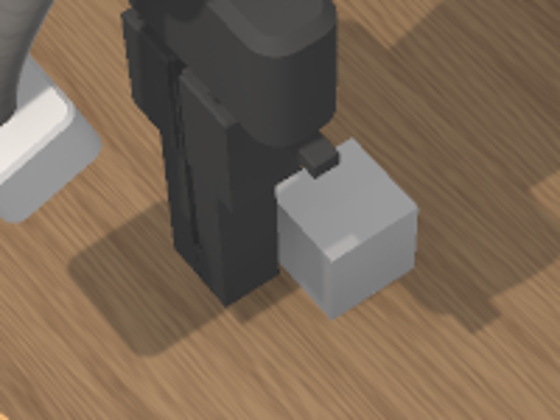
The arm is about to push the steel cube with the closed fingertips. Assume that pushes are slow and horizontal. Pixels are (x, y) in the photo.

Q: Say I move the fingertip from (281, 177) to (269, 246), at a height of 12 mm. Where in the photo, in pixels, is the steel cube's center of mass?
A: (341, 229)

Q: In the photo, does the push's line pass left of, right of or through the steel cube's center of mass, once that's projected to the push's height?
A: Left of it

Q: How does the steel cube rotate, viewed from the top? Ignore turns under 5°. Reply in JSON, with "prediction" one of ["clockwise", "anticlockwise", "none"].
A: {"prediction": "anticlockwise"}
